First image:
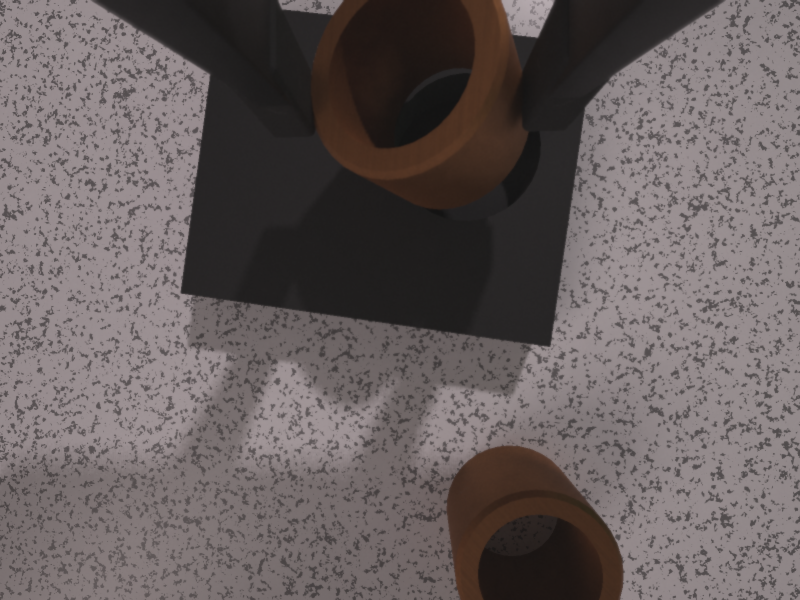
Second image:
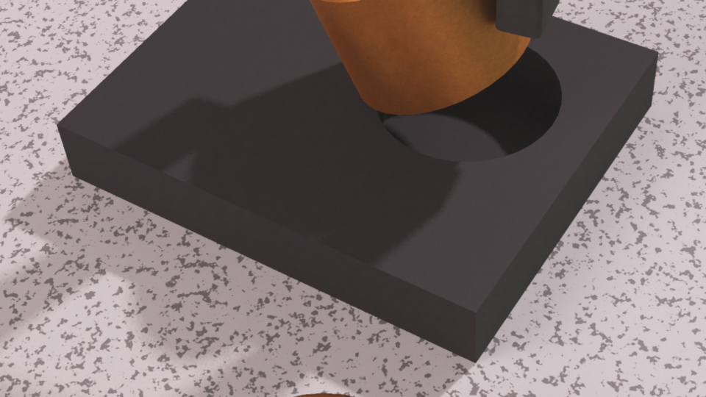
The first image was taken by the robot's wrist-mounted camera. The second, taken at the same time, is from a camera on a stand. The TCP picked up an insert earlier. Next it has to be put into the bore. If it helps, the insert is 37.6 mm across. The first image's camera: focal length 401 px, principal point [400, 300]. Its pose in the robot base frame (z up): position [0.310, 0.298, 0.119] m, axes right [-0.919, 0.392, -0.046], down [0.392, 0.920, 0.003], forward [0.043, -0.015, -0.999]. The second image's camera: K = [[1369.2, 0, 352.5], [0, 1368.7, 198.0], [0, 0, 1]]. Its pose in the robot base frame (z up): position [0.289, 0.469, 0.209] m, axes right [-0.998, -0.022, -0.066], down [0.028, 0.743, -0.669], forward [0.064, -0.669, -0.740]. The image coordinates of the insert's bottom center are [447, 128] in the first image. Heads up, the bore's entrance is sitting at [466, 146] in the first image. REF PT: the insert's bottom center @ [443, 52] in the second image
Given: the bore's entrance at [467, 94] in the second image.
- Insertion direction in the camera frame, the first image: [0.05, 0.00, 1.00]
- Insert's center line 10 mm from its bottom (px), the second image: [424, 12]
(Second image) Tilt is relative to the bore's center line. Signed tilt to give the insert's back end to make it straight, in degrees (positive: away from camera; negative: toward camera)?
-8°
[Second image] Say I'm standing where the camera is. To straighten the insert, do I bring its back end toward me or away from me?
Toward
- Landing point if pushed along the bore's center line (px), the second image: [444, 84]
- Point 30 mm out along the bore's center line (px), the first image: [485, 84]
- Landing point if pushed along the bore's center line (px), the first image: [444, 143]
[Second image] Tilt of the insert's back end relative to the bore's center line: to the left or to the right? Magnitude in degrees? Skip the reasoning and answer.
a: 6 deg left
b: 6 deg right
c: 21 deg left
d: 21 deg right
c
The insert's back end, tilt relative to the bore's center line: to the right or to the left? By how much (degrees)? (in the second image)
21 deg left
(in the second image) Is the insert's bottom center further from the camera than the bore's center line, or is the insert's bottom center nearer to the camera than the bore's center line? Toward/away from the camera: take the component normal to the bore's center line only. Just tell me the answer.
Further
